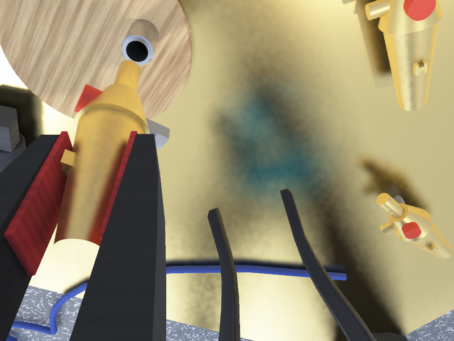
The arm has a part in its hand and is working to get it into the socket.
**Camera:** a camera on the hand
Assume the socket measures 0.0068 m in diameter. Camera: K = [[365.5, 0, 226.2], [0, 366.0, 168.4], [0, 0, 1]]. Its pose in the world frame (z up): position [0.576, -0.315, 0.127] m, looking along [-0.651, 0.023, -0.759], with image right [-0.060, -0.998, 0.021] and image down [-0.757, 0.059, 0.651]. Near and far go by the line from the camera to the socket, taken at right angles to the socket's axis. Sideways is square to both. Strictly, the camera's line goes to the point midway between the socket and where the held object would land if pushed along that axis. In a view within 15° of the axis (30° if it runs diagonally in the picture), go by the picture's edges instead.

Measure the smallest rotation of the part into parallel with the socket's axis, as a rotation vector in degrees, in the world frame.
[1, 8, 0]
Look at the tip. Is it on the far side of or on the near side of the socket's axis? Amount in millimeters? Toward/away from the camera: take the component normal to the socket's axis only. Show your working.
Tip at (130, 69), socket at (137, 51)
Gap along the axis ≈ 12.1 mm
Pushed straight in, it lands at (137, 51)
Its miss has a component of 0.0 px to the far side
Scale that way ≈ 2.96 px/mm
Offset = 0.0 / 2.96 = 0.0 mm
So: 0.0 mm
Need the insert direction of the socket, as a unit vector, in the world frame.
[0.00, 0.00, -1.00]
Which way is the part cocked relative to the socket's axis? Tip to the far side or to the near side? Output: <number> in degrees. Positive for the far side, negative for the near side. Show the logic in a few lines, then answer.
If it were straight, the part would be seen about 28° from end-on
It's seen about 36° from end-on
Its tail end leans 36 - 28 = 8° to the far side, so its tip points to the near side
So: -8
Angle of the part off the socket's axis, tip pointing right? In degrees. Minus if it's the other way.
-4
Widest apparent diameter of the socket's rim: 23 px
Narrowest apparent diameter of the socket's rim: 20 px
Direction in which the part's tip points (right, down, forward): [-0.01, -0.76, 0.65]
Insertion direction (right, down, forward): [-0.02, -0.65, 0.76]
